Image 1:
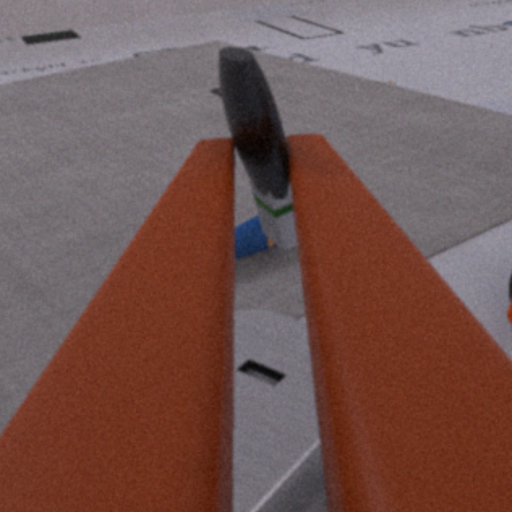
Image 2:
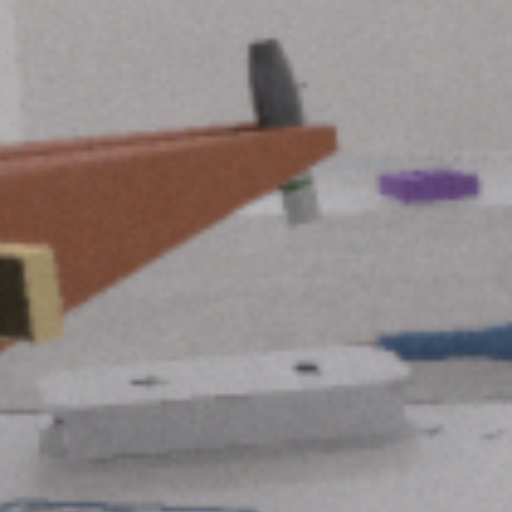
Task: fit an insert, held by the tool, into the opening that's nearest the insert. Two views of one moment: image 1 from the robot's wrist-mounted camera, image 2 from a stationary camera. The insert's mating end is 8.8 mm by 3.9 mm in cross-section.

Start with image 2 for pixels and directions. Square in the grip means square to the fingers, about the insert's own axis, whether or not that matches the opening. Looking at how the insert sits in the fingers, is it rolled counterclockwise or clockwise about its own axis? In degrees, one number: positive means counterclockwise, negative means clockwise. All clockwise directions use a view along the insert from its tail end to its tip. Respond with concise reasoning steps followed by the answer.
Across its tip, its midline runs from [296, 224] to [314, 220]
Square in the fingers, that would run from [298, 223] to [312, 221]
So it's rolled about 25° counterclockwise
Final answer: +25

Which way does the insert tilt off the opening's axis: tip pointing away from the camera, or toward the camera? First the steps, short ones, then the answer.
If it were straight, the insert would be seen about 82° from end-on
It's seen about 87° from end-on
Its tail end leans 87 - 82 = 5° away from the camera, so its tip points toward the camera
Final answer: Toward

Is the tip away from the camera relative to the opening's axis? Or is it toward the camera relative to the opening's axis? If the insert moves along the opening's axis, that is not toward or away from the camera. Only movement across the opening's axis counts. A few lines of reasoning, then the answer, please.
Image 2: tip at [305, 222], opening at [306, 368]
Image 1: tip at [282, 237], opening at [261, 372]
Let g be the gap along the axis, d the offset away from image 2's camera, and s the offset to the right in image 2
s ≈ 1.3 mm
In image 2 it looks 27.2 mm out along the axis: 0.98 g + 0.2 d = 27.2
In image 1 it looks 5.1 mm across the axis (right is positive): -0.67 d + 0.74 s = 5.1
Solving: g = 29.0 mm, d = -6.2 mm
Final answer: Toward

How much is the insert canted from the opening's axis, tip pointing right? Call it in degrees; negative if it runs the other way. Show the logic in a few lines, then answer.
Tip at [305, 222]
30 mm back along its center line: [268, 66]
If it were straight, that would be at [296, 63]
The difference has a component of 27.5 px left
At about 5.36 px/mm, that's 27.5 / 5.36 = 5.1 mm
Its tail end leans asin(5.1 / 30) = 10° that way, so its tip points right
Final answer: +10

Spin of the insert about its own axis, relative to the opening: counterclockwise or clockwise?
Clockwise

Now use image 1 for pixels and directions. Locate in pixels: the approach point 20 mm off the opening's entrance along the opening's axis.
[255, 275]

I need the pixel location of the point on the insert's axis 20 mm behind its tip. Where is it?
[256, 135]

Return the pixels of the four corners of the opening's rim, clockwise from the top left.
[235, 369], [248, 358], [287, 375], [274, 386]

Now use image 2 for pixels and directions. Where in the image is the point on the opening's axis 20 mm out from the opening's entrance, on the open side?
[300, 265]

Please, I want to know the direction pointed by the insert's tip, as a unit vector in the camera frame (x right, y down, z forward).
[0.23, 0.97, 0.02]

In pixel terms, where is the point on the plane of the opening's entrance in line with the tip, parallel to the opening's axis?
[313, 374]

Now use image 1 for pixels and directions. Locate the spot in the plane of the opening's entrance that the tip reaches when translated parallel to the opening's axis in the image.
[290, 383]

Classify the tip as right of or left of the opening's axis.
Right

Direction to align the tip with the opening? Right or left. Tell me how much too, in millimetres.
5.2 mm left

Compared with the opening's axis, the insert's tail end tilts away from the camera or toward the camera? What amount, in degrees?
3° toward

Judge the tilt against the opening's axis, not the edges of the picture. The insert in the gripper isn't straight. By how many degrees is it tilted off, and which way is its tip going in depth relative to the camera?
3°, tip away from the camera
